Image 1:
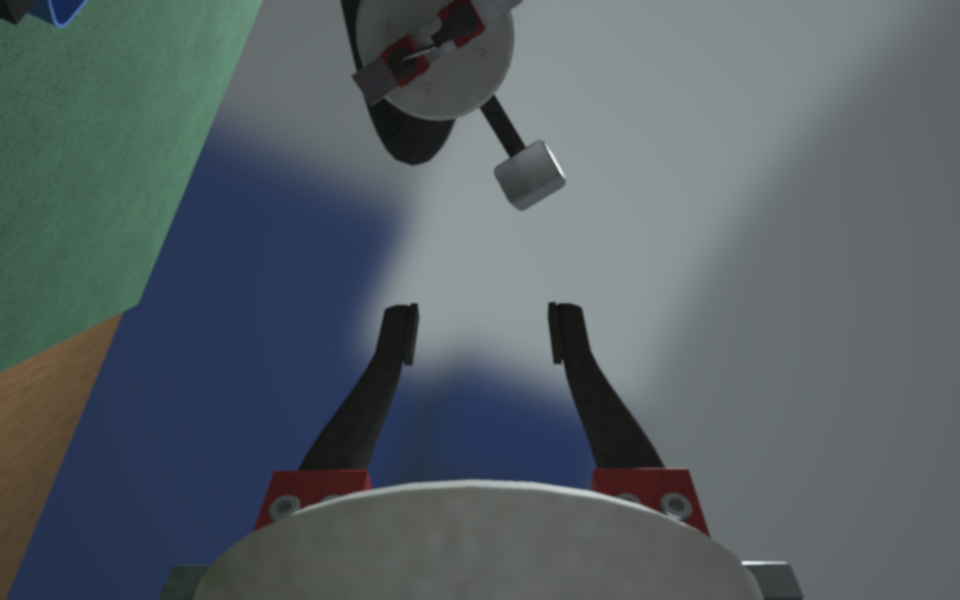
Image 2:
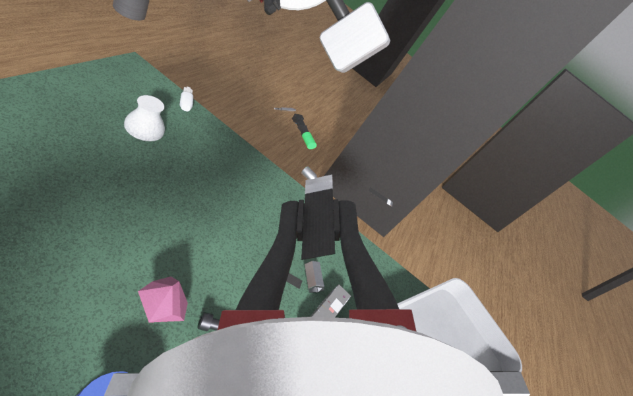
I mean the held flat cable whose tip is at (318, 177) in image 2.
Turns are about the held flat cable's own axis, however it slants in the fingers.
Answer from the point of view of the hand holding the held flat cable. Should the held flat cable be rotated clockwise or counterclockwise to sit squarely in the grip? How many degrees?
clockwise, 14°
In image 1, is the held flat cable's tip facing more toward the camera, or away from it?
toward
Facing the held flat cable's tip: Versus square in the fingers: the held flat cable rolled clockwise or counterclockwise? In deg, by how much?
clockwise, 14°
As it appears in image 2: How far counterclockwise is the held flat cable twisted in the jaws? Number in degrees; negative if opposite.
14
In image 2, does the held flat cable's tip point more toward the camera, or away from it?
away
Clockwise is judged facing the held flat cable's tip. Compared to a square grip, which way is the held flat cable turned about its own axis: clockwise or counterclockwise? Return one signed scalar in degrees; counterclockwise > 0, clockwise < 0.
-14
